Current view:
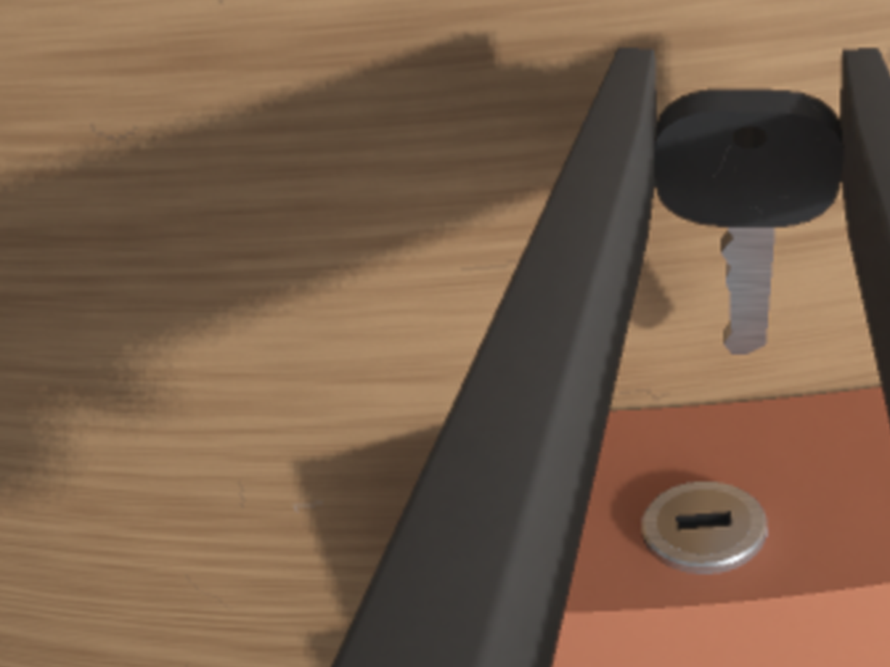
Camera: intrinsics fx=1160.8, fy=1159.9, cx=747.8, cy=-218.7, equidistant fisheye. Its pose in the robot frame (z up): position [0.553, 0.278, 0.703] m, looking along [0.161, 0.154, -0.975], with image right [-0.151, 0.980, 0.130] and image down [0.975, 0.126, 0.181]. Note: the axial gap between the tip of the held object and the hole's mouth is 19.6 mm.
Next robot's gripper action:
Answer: Tilt the held object's back end 21 degrees further from the camera, pivoting on its tip. Turn it 7 degrees anticlockwise, as seen from its back end. Shift the held object 6 mm to the left and 17 mm nearer to the camera. Then slide it straight in.
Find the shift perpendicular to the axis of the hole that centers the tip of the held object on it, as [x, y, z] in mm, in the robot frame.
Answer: [1.2, -7.3, 16.5]
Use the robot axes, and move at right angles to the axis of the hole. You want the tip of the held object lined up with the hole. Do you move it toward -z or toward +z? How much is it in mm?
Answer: +z, 17 mm
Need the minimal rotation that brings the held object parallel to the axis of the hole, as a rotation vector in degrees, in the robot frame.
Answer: [3, -21, -1]
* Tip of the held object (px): [739, 347]
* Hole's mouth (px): [704, 521]
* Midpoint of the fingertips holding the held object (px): [748, 106]
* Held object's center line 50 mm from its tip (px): [749, 127]
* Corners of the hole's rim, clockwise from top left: [675, 515], [730, 511], [733, 525], [677, 530]
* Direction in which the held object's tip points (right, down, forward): [-0.03, 0.85, 0.53]
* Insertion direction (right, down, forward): [0.01, 0.98, 0.18]
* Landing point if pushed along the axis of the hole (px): [741, 442]
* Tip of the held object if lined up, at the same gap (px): [699, 424]
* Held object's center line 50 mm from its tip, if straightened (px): [734, 38]
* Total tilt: 21 degrees
